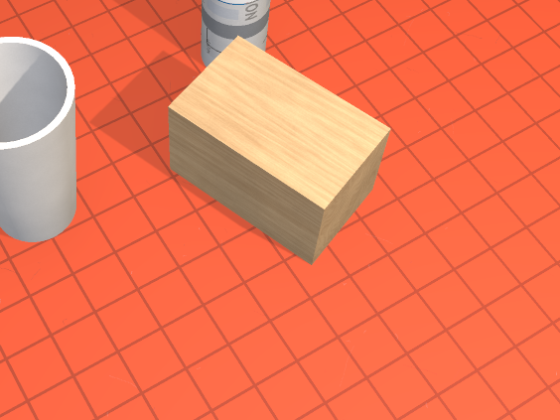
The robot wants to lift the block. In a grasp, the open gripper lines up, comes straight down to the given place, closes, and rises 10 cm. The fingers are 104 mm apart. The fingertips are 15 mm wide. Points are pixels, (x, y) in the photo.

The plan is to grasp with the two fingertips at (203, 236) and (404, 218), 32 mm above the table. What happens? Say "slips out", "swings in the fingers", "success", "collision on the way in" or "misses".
slips out
